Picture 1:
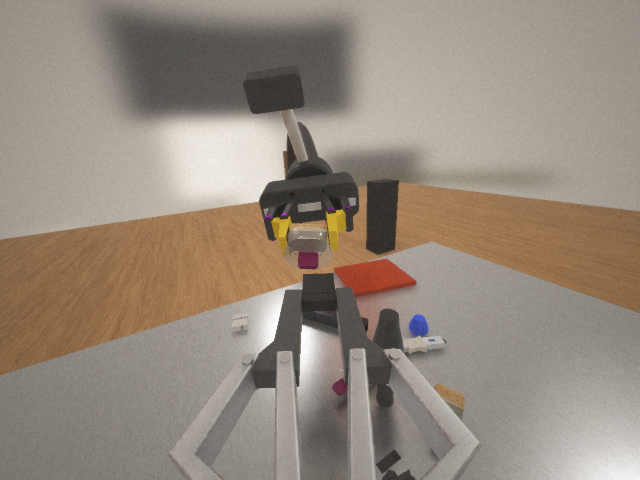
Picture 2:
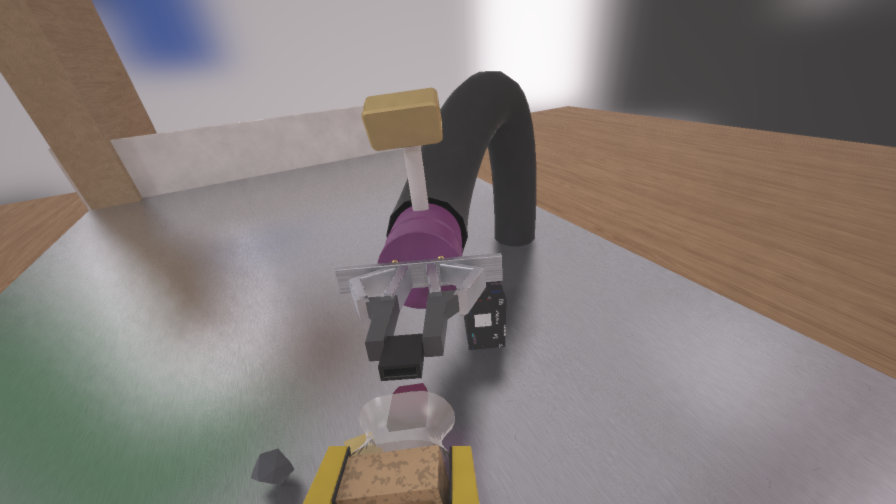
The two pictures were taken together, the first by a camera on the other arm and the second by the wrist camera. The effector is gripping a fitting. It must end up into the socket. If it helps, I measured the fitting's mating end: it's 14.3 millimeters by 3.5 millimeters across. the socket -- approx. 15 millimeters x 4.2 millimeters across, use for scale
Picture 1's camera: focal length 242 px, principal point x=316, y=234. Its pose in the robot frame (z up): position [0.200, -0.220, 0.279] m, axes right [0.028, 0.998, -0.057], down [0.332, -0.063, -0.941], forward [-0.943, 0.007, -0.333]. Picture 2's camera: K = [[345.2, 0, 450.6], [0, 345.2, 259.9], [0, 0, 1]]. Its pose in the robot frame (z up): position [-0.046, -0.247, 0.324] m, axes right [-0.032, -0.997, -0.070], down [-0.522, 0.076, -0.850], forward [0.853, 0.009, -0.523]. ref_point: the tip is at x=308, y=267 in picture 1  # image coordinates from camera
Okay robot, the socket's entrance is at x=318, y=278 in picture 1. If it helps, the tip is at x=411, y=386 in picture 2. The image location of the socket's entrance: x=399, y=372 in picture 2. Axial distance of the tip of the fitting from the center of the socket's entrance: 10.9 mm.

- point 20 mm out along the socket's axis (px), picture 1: x=317, y=260
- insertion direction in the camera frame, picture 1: [0.02, 0.47, -0.88]
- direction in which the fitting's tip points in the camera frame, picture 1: [0.02, 0.45, -0.89]
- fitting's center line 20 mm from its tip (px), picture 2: x=406, y=426
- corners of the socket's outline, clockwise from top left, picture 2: x=382, y=370, x=415, y=367, x=416, y=375, x=384, y=377
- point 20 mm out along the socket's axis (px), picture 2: x=393, y=406
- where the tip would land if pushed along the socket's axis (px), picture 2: x=414, y=369
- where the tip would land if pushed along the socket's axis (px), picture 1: x=307, y=277
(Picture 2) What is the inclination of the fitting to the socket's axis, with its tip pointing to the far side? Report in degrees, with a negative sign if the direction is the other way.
-1.2
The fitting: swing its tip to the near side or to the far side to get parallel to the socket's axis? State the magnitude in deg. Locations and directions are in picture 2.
1.2° to the far side
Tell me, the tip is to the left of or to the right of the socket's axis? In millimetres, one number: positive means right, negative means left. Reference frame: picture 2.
6.1
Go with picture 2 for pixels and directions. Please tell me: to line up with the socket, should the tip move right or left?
left
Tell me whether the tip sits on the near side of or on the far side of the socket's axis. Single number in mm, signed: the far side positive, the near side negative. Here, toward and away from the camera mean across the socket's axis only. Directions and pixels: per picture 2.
-2.9
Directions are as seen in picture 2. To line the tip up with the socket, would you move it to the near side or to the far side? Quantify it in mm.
2.9 mm to the far side
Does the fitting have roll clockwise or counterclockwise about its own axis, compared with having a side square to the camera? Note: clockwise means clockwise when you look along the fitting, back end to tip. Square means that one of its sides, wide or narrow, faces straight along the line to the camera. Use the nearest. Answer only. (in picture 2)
counterclockwise
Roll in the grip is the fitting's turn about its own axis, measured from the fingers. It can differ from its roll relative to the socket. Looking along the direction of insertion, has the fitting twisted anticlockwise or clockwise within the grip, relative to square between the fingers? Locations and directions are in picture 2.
anticlockwise
